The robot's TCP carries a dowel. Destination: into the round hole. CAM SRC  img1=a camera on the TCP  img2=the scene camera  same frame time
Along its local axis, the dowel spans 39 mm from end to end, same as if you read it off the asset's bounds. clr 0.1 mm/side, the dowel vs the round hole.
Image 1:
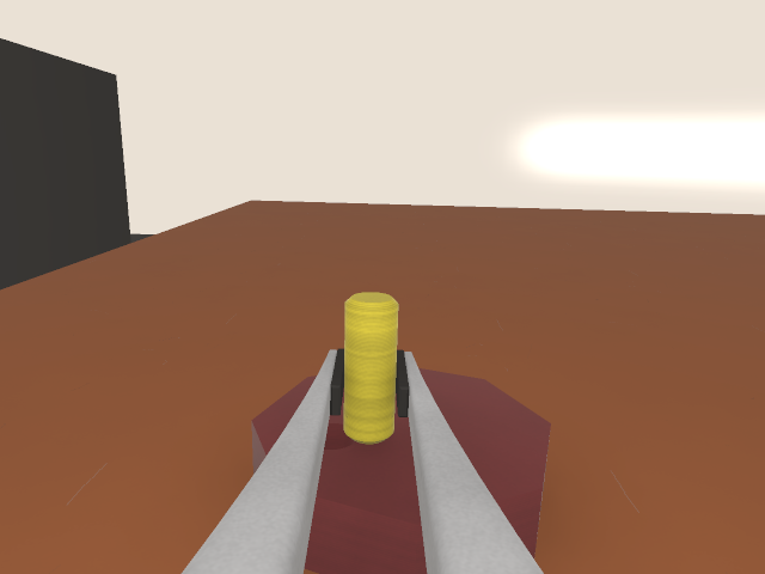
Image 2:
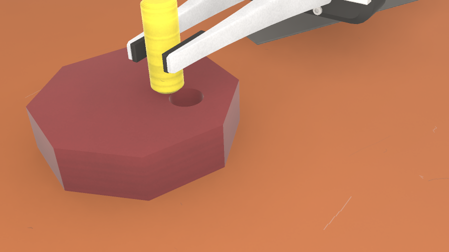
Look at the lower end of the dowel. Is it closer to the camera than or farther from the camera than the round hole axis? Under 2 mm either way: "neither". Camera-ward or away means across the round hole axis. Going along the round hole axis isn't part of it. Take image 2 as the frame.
Farther
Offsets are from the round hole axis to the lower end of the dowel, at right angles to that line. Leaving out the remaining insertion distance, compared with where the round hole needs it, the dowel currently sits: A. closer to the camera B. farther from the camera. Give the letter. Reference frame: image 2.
B
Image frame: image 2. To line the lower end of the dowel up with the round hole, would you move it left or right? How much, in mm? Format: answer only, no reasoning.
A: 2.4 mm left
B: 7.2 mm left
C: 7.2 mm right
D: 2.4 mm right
C
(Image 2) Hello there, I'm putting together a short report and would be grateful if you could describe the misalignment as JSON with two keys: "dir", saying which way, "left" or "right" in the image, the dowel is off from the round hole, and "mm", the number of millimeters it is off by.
{"dir": "left", "mm": 7.2}
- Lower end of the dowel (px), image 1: (368, 434)
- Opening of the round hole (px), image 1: (331, 435)
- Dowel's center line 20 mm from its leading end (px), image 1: (370, 366)
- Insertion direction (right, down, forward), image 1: [-0.03, 0.97, 0.24]
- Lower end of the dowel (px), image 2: (167, 87)
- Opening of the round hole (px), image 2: (186, 97)
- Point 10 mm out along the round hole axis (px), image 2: (184, 76)
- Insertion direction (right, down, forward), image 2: [0.03, 0.82, 0.58]
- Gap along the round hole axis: 1.2 mm
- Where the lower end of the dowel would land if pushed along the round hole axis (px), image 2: (168, 89)
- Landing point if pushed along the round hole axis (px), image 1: (368, 437)
